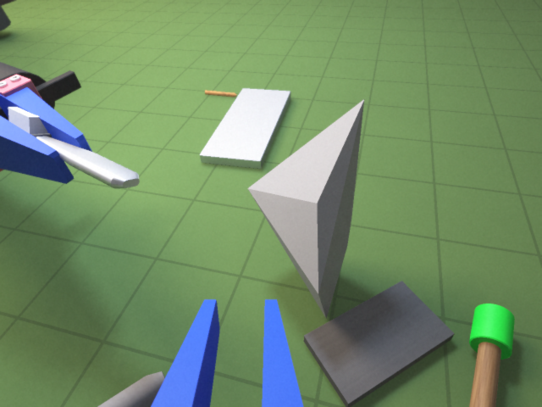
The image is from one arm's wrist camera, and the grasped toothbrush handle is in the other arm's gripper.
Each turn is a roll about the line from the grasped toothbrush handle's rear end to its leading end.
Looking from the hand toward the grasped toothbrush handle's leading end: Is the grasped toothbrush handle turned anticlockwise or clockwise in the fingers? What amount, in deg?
Anticlockwise, 28°

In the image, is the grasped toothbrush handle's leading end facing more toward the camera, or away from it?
Toward
